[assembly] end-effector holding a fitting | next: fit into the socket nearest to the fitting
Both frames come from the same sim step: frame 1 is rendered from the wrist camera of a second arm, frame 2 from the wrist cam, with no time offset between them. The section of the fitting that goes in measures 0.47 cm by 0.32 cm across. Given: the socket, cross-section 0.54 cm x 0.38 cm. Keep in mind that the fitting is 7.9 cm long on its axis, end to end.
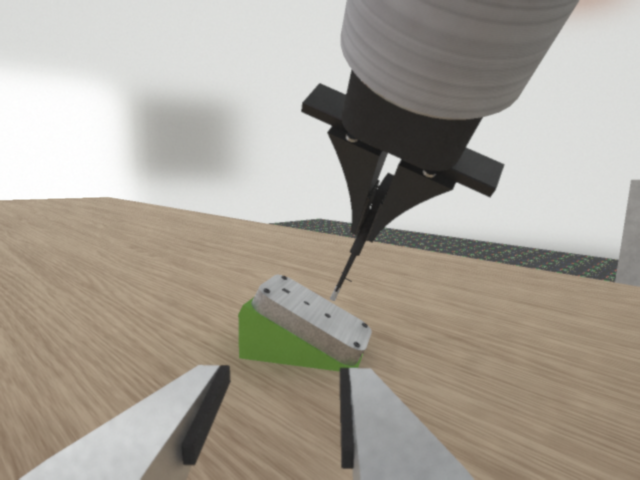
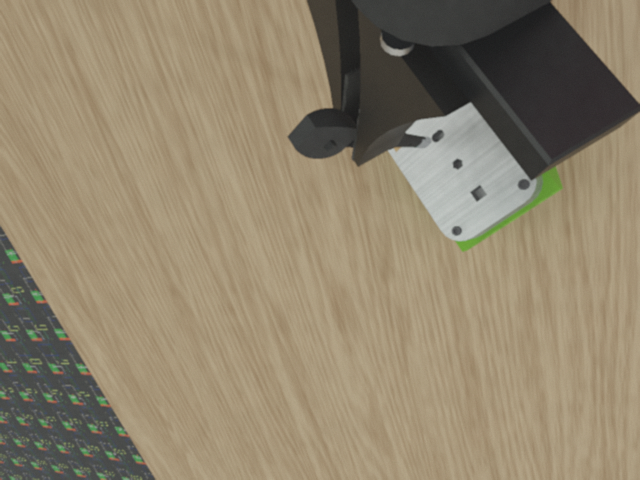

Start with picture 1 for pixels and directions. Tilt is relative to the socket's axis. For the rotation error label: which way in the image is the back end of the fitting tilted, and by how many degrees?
Left, 3°
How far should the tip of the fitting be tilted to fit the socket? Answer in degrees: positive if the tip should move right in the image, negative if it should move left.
-3°
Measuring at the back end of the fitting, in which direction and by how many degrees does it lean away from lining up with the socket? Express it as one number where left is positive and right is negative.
+3°
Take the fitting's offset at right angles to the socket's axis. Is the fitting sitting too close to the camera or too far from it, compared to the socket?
Too far
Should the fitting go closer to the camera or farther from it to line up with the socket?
Closer
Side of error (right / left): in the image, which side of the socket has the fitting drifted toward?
Left
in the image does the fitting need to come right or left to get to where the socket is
right
